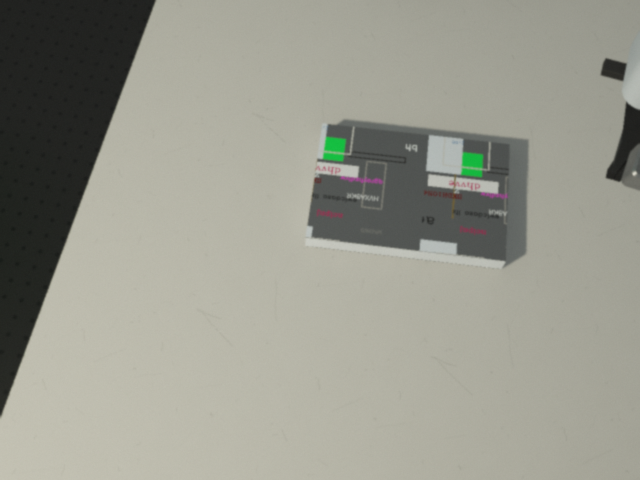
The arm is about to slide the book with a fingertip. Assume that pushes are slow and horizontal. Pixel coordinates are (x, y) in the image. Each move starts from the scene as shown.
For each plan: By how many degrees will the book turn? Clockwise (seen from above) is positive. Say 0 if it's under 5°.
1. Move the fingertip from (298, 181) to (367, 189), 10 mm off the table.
0
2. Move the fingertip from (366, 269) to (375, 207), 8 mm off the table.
18
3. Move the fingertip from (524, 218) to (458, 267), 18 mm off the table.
26
